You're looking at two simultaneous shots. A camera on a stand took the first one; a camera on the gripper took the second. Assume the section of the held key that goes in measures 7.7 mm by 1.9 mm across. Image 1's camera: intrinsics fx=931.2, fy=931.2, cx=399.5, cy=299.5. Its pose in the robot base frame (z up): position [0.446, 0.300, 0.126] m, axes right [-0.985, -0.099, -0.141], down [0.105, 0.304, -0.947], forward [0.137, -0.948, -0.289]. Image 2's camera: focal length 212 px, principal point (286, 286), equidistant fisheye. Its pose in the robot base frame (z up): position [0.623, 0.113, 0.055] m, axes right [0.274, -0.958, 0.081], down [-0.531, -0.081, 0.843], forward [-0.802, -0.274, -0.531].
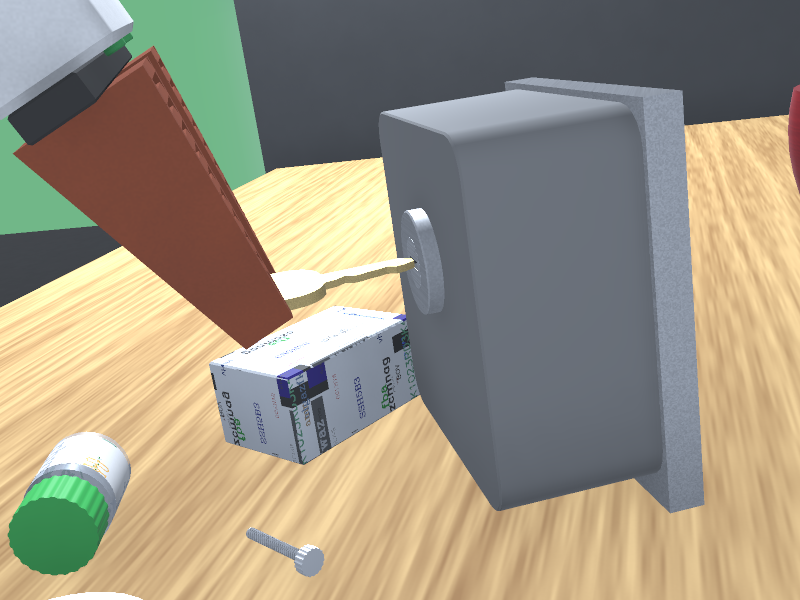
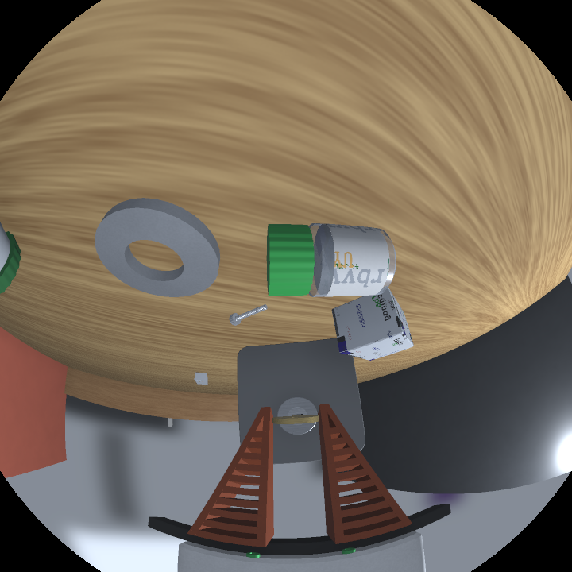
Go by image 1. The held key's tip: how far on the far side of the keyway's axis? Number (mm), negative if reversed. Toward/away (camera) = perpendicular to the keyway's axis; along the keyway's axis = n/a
-0.1
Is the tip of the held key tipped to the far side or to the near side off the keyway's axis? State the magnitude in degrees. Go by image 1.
far side, 2 degrees
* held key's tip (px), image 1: (413, 262)
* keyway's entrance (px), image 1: (414, 263)
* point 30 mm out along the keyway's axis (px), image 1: (302, 285)
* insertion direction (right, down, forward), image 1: [0.97, -0.19, 0.17]
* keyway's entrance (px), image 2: (297, 416)
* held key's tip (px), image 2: (297, 416)
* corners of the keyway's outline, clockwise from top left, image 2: (291, 414), (303, 413), (303, 417), (291, 418)
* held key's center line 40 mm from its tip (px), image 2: (295, 420)
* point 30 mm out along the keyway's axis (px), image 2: (298, 418)
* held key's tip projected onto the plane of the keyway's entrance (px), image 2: (297, 416)
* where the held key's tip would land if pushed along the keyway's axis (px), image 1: (414, 262)
